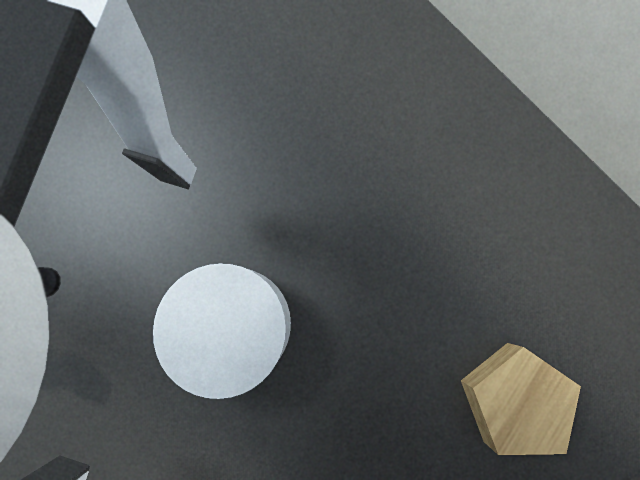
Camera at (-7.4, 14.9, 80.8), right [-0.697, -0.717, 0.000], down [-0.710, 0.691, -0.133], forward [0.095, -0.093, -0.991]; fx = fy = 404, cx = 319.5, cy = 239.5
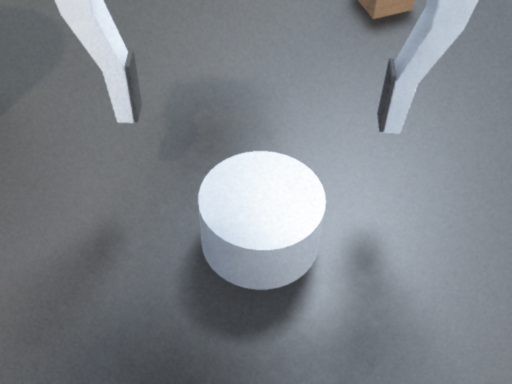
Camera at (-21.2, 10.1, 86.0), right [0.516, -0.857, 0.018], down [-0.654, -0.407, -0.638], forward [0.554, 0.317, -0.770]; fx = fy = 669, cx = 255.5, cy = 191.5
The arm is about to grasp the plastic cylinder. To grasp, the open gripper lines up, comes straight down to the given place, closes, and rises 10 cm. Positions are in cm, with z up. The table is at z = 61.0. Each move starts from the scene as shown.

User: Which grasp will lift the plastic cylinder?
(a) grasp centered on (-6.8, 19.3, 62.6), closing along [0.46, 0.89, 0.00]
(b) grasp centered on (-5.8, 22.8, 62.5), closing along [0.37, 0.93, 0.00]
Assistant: (a)
